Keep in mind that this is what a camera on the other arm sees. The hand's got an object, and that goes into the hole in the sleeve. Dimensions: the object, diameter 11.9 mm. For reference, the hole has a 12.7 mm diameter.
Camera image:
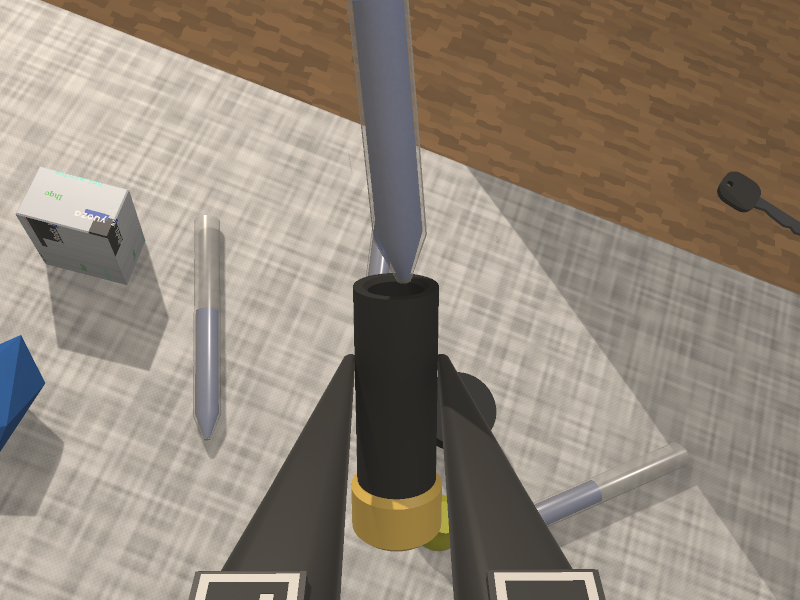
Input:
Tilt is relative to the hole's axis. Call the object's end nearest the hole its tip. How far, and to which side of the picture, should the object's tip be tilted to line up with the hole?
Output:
5° to the left

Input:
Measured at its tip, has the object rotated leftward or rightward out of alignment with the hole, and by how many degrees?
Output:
Rightward, 5°

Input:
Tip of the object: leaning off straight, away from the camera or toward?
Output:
Away

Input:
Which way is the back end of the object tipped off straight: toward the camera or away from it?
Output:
The back end is tipped toward the camera.

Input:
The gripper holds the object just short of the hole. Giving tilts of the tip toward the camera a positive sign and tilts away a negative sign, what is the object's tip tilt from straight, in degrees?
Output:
-4°

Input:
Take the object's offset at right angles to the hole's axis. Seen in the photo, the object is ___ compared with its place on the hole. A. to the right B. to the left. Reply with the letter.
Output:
A

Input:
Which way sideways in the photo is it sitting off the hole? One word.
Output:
right

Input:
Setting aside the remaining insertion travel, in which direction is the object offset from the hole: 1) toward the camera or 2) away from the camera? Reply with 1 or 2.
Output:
2

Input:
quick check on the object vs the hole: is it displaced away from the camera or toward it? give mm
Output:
away from the camera, 2 mm
